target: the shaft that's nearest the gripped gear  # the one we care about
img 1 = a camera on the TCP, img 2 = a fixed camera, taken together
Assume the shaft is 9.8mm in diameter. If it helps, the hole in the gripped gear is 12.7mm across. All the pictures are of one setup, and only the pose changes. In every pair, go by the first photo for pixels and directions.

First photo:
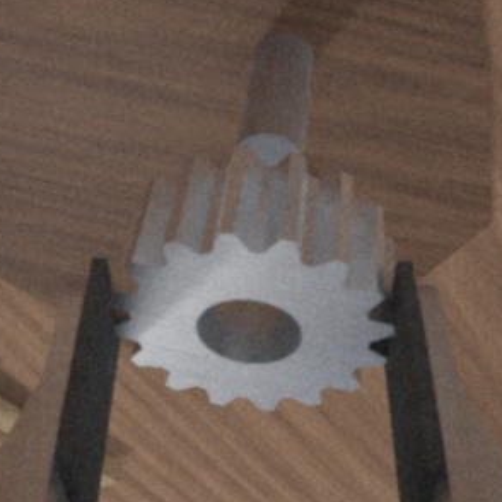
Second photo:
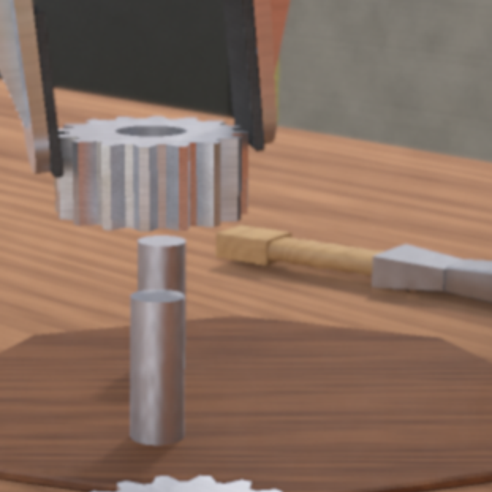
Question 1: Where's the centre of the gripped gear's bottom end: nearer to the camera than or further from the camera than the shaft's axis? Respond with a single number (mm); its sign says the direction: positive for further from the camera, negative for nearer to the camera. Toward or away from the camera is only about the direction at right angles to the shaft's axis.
1.8

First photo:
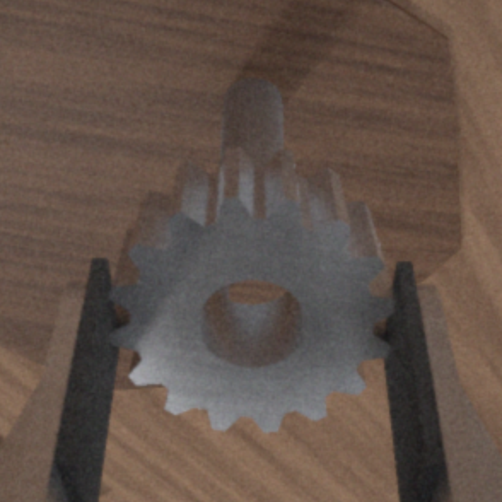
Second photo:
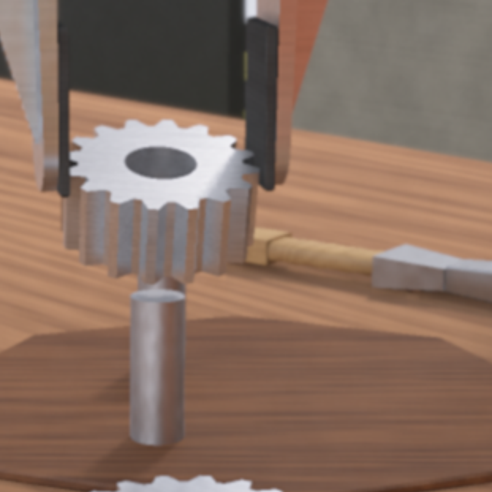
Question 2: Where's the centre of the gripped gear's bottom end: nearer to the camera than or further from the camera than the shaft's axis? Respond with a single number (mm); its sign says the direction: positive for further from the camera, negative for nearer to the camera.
-1.1

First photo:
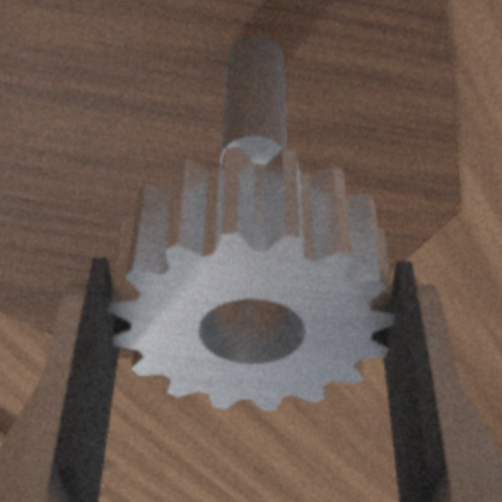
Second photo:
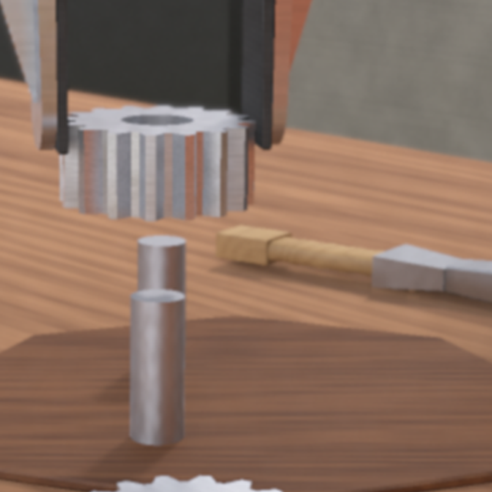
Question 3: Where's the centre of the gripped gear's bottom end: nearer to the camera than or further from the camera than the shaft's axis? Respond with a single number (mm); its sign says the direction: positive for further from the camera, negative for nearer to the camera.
0.0

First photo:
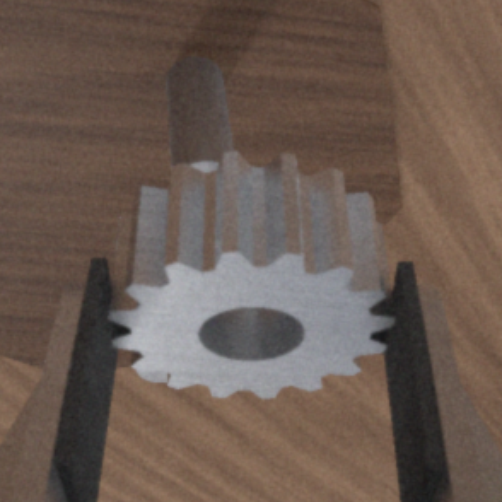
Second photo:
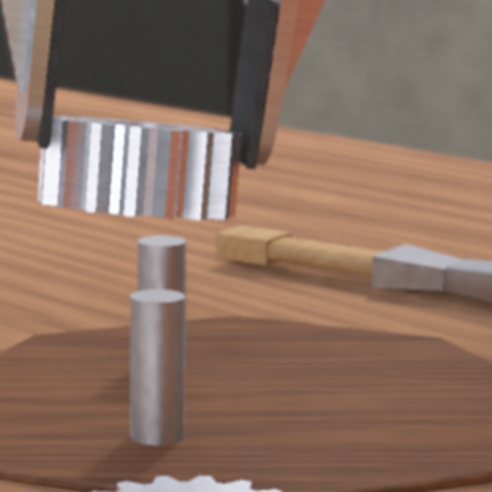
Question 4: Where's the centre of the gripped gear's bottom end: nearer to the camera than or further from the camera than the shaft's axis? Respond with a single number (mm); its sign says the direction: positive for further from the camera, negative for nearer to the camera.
-5.5

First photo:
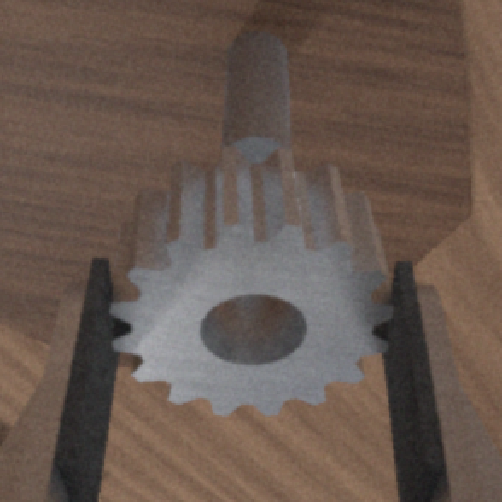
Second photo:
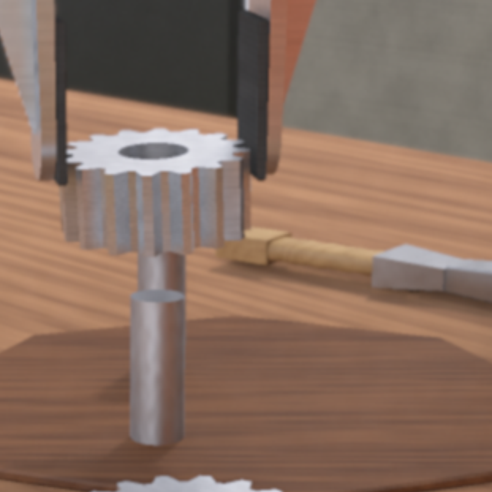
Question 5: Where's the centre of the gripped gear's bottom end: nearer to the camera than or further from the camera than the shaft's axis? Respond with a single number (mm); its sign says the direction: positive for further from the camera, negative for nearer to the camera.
5.5
